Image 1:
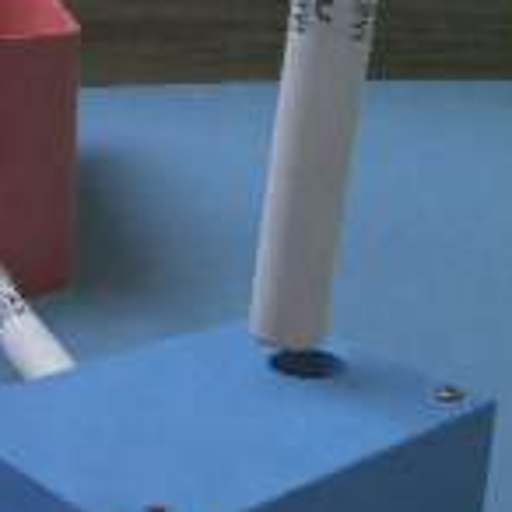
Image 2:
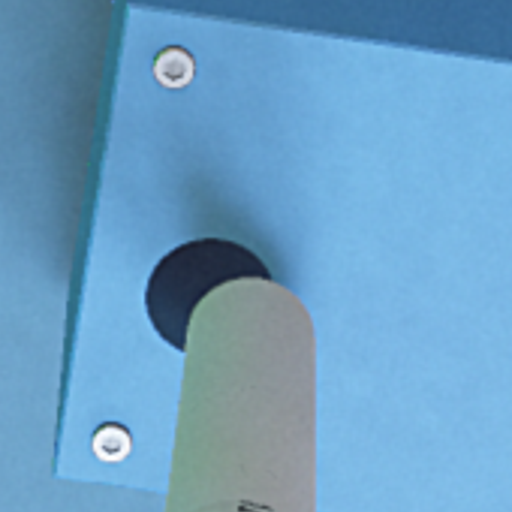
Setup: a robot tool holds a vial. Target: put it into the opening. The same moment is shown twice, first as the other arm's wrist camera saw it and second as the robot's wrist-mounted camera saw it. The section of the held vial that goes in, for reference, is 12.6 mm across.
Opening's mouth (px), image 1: (307, 363)
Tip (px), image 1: (286, 339)
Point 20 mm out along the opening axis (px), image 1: (315, 247)
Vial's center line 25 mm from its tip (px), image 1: (307, 188)
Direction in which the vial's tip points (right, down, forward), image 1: [-0.16, 0.94, 0.30]
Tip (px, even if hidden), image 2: (251, 334)
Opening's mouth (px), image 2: (210, 298)
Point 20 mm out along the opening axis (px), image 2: (214, 386)
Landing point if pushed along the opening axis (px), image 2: (249, 313)
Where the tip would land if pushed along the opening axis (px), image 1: (285, 367)

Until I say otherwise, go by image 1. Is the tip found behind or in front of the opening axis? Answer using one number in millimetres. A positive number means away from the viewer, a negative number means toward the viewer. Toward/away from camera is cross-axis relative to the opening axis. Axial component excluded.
-2.4

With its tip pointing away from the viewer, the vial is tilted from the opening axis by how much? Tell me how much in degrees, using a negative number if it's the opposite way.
-1.6

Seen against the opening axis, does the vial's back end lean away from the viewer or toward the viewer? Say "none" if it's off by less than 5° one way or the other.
none

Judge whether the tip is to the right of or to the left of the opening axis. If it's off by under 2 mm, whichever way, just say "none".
Left

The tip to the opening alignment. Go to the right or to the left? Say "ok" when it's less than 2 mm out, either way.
Right

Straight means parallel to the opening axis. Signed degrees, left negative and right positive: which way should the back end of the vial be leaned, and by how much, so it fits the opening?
-4.0°

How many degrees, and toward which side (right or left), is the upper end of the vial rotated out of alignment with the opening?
4.0° to the right
